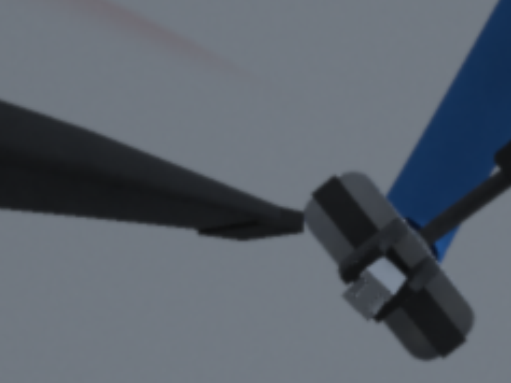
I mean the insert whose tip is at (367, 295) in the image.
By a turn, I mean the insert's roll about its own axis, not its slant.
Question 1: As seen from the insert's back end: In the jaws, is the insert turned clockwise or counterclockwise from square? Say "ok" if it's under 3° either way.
clockwise
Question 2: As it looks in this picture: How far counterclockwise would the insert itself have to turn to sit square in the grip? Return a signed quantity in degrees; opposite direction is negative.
-8
